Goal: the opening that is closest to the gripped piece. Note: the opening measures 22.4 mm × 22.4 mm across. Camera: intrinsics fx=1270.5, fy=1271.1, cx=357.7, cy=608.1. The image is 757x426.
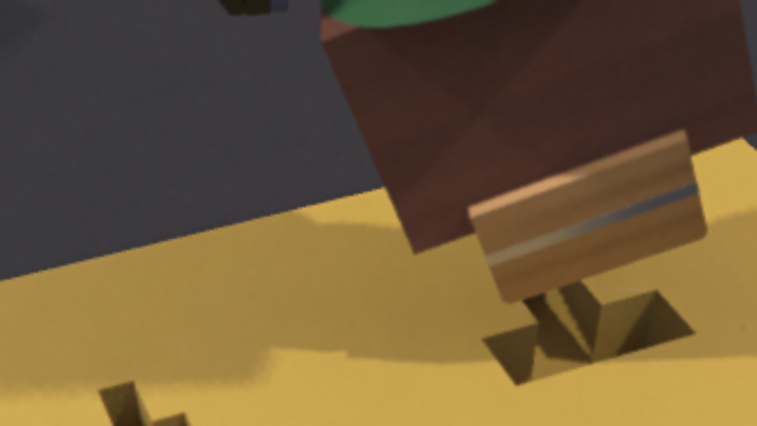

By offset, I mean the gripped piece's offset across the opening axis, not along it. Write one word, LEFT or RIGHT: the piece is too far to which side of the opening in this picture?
RIGHT
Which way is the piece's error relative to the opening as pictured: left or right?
Right
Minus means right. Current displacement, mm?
-2 mm
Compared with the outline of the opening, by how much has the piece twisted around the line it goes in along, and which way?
Clockwise, 21°.
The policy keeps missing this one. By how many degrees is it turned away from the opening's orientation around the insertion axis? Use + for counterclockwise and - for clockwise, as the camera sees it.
-21°
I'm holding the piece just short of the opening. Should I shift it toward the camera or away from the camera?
I should shift it away from the camera.
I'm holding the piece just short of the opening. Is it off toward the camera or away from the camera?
It's off toward the camera.
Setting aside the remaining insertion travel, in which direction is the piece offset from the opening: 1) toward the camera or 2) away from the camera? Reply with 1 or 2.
1
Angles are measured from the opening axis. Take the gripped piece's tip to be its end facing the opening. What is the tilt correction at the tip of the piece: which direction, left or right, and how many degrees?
Left, 21°
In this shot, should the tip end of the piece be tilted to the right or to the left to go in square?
It should be tilted to the left.
